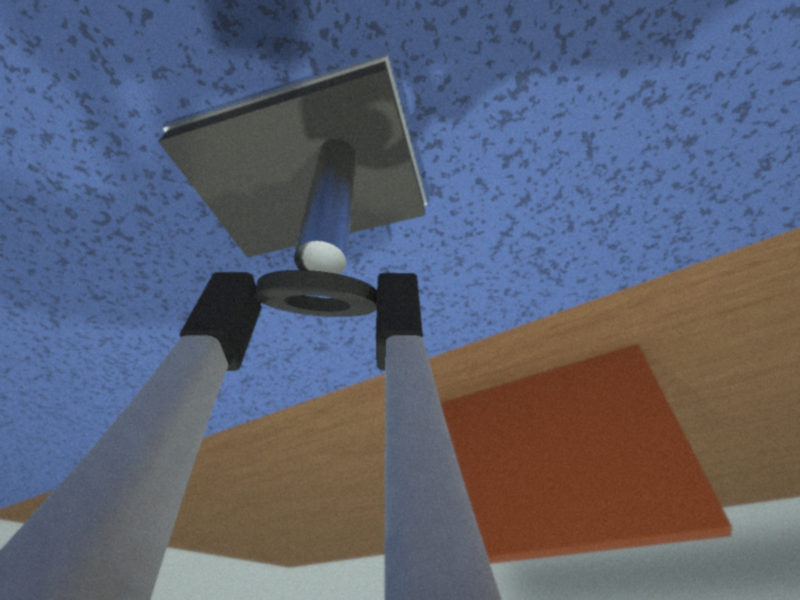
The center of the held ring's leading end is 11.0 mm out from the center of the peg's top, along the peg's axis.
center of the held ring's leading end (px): [319, 289]
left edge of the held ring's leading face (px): [257, 282]
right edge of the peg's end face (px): [345, 265]
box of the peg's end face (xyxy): [293, 241, 346, 279]
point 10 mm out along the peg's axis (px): [316, 286]
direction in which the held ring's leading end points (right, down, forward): [0.05, -0.97, 0.26]
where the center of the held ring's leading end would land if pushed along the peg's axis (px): [323, 261]
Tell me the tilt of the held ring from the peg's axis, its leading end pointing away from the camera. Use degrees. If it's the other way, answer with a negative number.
-27
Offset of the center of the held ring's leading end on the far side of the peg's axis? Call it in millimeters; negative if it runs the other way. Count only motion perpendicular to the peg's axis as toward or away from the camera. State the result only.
-0.3
